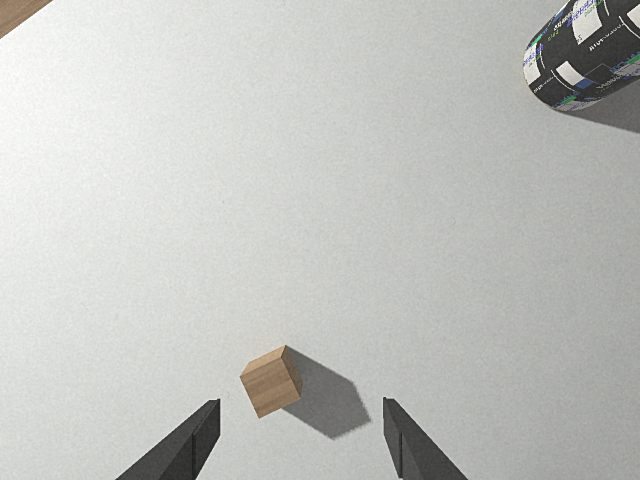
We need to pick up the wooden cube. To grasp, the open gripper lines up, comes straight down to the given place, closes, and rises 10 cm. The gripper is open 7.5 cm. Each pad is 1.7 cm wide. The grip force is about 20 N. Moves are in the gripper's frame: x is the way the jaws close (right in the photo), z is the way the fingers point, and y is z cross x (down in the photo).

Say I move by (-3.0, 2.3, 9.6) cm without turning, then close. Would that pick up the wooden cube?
Yes.

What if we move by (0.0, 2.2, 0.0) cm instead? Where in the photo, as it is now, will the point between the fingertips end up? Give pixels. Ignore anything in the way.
(302, 463)

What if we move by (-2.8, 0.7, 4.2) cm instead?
(258, 394)

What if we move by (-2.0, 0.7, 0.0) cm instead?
(259, 432)

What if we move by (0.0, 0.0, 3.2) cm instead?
(305, 388)

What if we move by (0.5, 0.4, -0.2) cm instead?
(312, 426)

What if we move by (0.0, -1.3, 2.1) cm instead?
(304, 371)

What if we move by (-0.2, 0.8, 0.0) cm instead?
(297, 432)

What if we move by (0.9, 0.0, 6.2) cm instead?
(320, 370)
